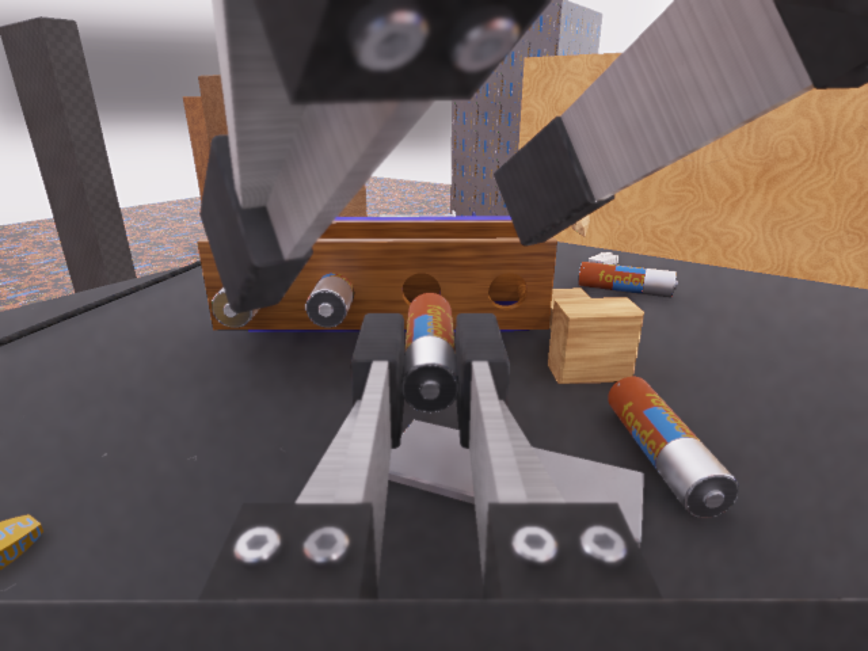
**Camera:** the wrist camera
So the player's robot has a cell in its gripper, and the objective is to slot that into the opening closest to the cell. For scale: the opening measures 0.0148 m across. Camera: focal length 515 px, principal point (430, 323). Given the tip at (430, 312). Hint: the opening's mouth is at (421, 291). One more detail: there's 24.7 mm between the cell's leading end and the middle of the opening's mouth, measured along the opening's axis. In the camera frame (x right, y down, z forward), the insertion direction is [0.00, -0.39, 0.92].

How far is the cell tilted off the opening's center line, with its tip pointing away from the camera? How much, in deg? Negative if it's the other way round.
0
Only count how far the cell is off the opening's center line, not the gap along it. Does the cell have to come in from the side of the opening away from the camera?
No
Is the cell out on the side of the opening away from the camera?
No
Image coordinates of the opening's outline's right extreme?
(440, 292)
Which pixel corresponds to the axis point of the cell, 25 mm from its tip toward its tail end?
(430, 344)
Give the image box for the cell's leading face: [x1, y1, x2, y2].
[408, 292, 451, 331]
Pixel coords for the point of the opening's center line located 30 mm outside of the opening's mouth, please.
(420, 322)
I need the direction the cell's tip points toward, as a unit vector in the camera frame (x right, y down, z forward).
[0.00, -0.39, 0.92]
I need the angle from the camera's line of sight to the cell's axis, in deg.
22
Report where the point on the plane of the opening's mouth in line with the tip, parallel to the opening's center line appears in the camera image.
(429, 288)
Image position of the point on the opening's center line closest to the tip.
(420, 316)
